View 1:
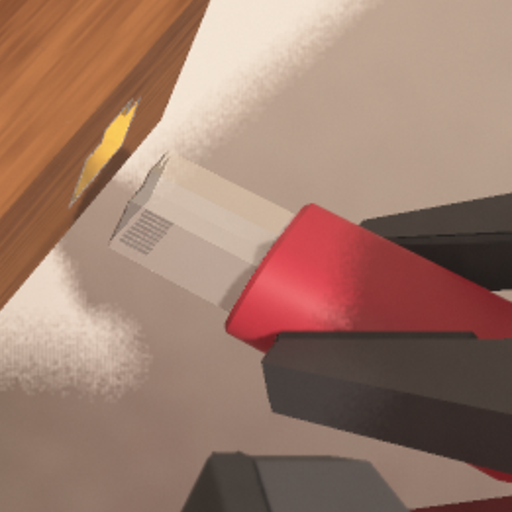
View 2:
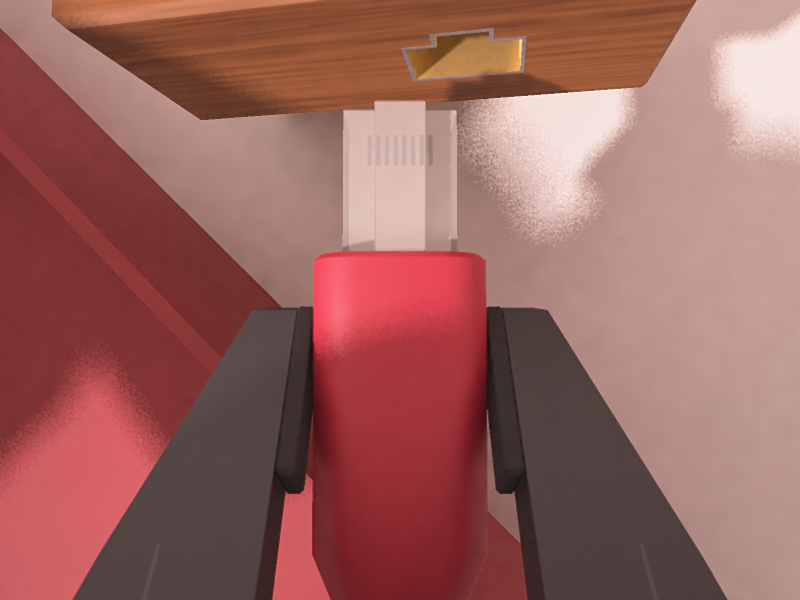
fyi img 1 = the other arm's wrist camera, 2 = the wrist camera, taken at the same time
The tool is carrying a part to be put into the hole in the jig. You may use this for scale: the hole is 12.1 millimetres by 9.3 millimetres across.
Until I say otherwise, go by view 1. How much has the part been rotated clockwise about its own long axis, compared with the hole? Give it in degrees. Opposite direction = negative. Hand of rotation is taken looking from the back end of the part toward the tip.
11
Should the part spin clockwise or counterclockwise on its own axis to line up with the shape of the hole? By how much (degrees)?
counterclockwise, 11 degrees
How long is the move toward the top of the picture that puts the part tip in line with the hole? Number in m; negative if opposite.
0.003
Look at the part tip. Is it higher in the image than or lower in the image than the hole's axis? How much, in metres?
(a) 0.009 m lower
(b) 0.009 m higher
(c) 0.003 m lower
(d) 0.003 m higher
c
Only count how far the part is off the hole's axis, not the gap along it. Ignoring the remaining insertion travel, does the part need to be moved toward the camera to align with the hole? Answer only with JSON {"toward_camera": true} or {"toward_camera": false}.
{"toward_camera": false}
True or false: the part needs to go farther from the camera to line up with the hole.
True
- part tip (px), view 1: (139, 199)
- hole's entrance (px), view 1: (104, 152)
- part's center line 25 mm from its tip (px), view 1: (353, 310)
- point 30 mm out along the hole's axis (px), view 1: (348, 277)
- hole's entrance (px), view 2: (465, 60)
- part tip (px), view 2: (400, 119)
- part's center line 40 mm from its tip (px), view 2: (400, 494)
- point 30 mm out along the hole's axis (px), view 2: (466, 329)
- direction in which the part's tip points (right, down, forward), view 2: [0.00, -1.00, 0.04]
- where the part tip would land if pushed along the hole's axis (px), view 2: (400, 54)
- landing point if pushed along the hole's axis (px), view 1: (81, 169)
